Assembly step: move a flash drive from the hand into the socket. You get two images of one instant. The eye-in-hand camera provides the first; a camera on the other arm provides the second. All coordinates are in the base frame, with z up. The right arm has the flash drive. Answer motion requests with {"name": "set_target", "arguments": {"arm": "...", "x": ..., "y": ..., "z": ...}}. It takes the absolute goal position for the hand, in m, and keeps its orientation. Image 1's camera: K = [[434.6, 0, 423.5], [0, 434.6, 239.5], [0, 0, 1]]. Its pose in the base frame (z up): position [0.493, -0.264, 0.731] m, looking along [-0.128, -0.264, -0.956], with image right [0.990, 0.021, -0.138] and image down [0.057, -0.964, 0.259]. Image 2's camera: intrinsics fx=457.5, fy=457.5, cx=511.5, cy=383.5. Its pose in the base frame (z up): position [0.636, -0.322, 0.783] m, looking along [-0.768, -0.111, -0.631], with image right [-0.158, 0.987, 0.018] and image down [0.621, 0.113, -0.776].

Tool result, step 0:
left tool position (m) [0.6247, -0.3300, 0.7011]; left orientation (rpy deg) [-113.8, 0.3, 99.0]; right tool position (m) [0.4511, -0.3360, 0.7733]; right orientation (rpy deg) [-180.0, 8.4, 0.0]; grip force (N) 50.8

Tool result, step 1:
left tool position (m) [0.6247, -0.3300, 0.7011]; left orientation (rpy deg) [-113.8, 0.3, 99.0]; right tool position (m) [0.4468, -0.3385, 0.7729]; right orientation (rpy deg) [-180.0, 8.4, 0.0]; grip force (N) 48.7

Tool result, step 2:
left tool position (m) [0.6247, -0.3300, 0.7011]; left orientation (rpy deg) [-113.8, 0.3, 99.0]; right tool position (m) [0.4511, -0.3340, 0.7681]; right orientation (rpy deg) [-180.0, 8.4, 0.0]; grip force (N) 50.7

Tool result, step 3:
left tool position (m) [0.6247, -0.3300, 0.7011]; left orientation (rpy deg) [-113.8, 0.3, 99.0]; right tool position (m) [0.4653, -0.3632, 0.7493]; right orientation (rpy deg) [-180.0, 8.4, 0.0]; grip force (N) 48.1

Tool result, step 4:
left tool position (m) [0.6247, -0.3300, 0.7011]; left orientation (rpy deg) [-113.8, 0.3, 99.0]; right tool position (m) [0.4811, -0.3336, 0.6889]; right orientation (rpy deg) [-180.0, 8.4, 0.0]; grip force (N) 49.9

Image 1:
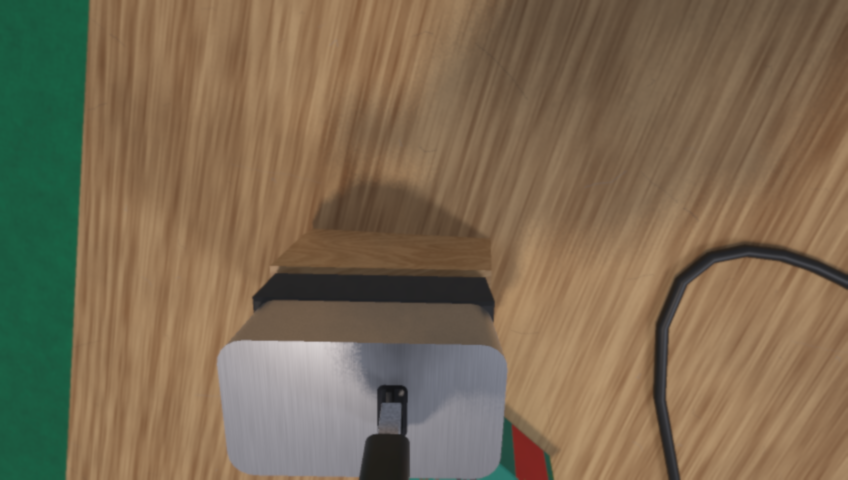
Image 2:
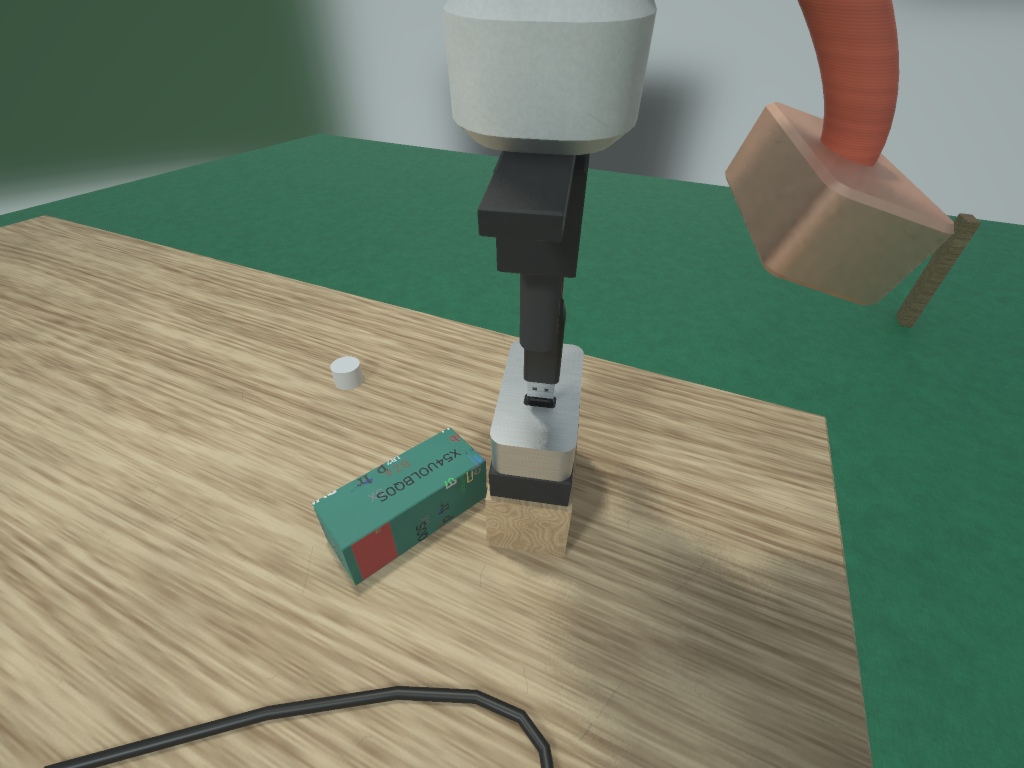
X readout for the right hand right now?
0.4811 m

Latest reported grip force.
49.9 N

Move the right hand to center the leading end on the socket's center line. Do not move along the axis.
{"name": "set_target", "arguments": {"arm": "right", "x": 0.4810, "y": -0.3337, "z": 0.6889}}

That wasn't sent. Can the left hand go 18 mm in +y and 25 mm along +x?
{"name": "set_target", "arguments": {"arm": "left", "x": 0.6497, "y": -0.3120, "z": 0.7011}}
